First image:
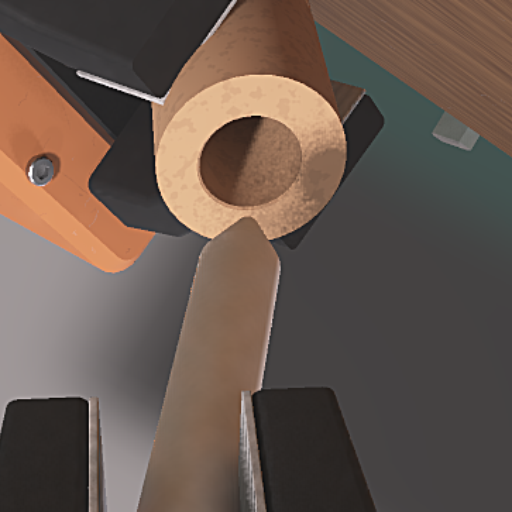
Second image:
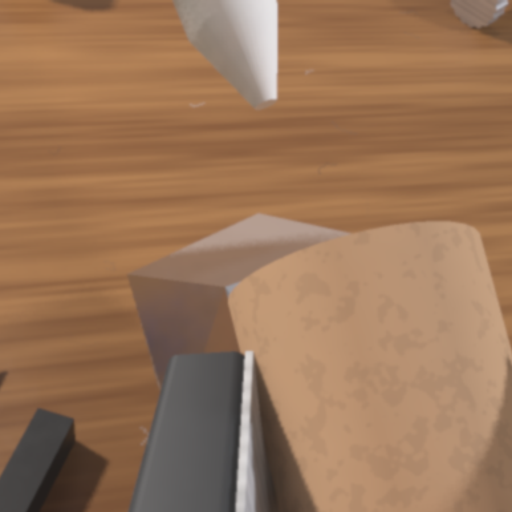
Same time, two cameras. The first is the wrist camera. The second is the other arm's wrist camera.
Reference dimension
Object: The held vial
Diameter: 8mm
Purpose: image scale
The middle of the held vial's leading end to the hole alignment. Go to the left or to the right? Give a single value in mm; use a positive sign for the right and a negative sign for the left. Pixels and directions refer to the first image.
+1.3
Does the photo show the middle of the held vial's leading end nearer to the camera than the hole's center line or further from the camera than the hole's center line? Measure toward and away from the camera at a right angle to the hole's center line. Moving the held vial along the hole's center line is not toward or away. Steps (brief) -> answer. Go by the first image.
The first image: tip at [247, 224], hole at [250, 164]
The second image: tip at [265, 104], hole at [354, 273]
Let g be the gap along the axis, d the offset away from the first image's camera, and s the offset to the right in the first image
s ≈ -1.3 mm
In the first image it looks 5.7 mm out along the axis: 0.54 g + 0.84 d + 0.01 s = 5.7
In the second image it looks 15.4 mm out along the axis: 0.97 g + 0.1 d - 0.24 s = 15.4
Solving: g = 15.9 mm, d = -3.4 mm
Answer: Nearer
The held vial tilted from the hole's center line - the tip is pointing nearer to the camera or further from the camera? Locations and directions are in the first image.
Further
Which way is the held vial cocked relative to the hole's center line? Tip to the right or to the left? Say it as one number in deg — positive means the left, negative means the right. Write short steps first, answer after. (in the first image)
Tip at [247, 224]
30 mm back along its center line: [206, 427]
If it were straight, that would be at [279, 434]
The difference has a component of 70.4 px to the left
At about 11.97 px/mm, that's 70.4 / 11.97 = 5.9 mm
Its back end leans asin(5.9 / 30) = 11° that way, so its tip points to the right
Answer: -11
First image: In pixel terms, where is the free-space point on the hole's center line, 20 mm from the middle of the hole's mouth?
[268, 273]
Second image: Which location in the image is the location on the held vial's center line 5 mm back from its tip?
[243, 47]
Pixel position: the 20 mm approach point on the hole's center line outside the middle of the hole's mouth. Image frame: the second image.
[295, 47]
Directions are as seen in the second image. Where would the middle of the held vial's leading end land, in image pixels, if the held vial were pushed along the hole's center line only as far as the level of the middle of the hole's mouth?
[312, 284]
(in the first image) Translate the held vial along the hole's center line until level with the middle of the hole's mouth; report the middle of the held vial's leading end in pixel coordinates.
[235, 140]
